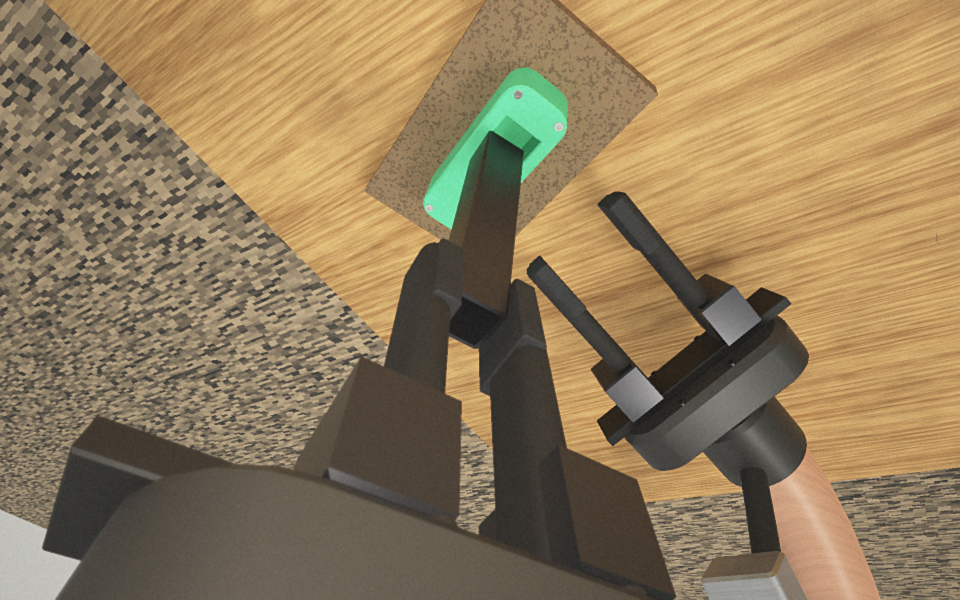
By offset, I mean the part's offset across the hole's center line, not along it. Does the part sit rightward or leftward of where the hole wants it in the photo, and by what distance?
Leftward, 6 mm
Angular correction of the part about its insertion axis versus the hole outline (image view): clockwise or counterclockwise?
clockwise
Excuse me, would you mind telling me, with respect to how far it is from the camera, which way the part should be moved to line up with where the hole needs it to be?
Nearer the camera
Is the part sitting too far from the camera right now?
Yes
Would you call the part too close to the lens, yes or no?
No
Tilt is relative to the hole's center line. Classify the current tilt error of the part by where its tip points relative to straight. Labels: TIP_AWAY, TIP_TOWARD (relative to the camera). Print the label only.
TIP_AWAY
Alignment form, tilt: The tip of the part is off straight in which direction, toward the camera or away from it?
The tip is off straight by 2.1° away from the camera.
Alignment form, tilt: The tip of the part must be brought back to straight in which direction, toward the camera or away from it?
The tip must be brought back 2.1° toward the camera.
